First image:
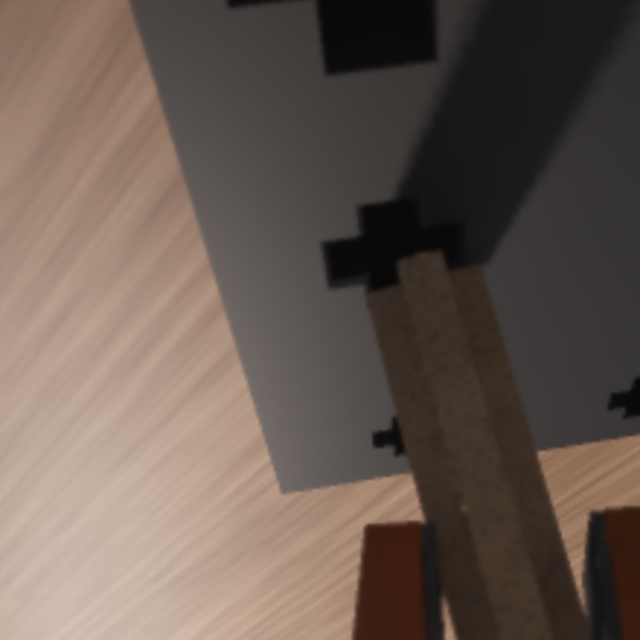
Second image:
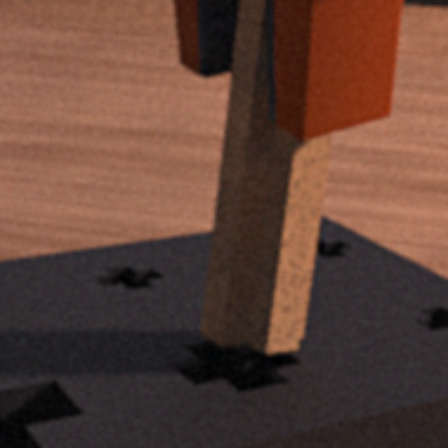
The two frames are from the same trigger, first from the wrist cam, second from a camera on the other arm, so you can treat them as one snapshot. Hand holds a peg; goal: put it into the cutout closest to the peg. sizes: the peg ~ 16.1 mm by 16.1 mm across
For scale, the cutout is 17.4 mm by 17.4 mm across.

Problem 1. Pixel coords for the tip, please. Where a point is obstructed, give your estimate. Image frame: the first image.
[423, 285]
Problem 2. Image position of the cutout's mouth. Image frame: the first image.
[394, 256]
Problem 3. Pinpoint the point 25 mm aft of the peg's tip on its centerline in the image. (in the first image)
[468, 448]
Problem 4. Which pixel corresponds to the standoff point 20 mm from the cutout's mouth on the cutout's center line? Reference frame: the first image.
[422, 378]
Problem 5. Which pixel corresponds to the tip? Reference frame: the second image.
[251, 341]
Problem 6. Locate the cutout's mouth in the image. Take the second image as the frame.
[235, 363]
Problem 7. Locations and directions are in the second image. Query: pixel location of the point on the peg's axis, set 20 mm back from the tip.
[267, 219]
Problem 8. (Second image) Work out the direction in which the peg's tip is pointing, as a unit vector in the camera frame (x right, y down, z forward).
[-0.12, 0.96, 0.25]
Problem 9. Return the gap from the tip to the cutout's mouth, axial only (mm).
1
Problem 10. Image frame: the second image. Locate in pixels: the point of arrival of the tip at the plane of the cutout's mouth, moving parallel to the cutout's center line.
[251, 350]
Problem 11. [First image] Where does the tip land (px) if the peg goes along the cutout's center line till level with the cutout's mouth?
[421, 277]
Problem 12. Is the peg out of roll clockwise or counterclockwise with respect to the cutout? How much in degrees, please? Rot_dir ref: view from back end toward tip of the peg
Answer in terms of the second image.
6 degrees counterclockwise
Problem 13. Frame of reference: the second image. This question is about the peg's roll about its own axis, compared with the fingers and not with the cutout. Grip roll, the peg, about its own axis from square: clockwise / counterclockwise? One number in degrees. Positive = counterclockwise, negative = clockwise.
2
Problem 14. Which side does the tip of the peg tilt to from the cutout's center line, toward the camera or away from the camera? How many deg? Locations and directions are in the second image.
7 degrees toward
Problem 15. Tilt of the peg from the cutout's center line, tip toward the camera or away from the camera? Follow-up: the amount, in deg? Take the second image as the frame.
7 degrees toward
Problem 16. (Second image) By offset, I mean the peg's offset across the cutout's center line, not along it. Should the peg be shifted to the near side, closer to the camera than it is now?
Yes
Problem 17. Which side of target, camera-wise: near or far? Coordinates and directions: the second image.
Far.
